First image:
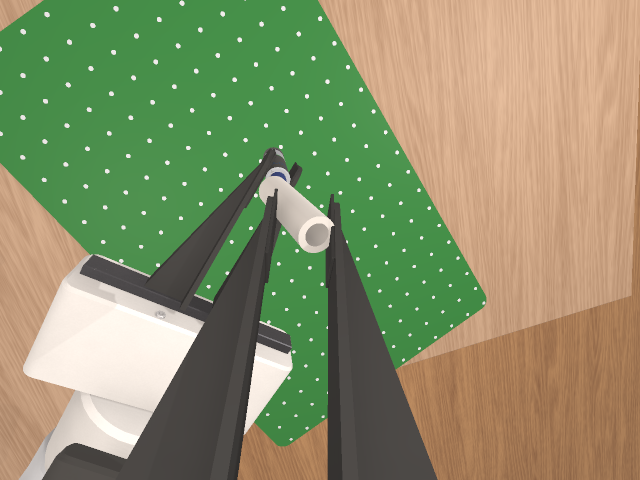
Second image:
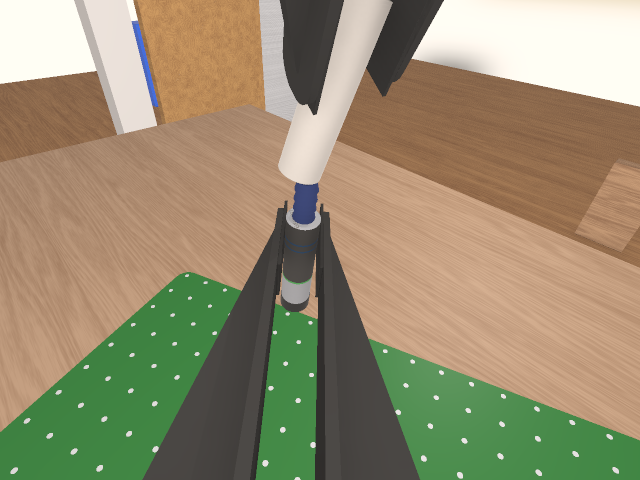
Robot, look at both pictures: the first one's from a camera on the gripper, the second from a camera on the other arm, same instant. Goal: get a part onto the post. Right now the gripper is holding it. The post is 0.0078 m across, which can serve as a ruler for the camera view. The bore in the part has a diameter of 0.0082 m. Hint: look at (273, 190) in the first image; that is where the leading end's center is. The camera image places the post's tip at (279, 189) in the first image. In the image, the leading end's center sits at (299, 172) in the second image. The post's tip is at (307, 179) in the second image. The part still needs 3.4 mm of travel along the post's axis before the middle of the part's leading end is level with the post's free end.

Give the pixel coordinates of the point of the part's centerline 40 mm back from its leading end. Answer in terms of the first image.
(308, 226)
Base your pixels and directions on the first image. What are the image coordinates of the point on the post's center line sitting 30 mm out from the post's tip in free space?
(284, 212)
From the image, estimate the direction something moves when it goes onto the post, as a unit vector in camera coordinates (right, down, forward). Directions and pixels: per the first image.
[-0.16, -0.42, 0.89]
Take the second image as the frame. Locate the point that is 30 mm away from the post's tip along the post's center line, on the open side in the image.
(318, 81)
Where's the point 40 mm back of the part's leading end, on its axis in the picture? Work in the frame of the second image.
(352, 26)
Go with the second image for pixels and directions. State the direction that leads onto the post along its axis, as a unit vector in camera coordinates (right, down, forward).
[-0.11, 0.68, 0.72]
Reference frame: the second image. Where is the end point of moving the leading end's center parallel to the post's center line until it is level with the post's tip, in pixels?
(298, 181)
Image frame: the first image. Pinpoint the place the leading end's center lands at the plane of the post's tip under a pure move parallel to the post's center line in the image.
(273, 188)
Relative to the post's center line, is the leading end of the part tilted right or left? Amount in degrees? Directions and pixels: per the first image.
left, 14.4°
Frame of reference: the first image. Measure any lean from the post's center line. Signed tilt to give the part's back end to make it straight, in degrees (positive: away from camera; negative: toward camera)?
-3.6°
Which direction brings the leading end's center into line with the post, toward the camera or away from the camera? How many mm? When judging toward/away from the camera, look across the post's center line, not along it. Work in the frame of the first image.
away, 0.9 mm
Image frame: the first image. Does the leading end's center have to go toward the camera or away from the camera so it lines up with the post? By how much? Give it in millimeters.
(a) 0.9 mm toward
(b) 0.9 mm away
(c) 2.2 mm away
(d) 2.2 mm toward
b
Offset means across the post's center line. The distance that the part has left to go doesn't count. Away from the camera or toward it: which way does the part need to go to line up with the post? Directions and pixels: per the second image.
away
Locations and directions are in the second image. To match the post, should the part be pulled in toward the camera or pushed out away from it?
Pushed out
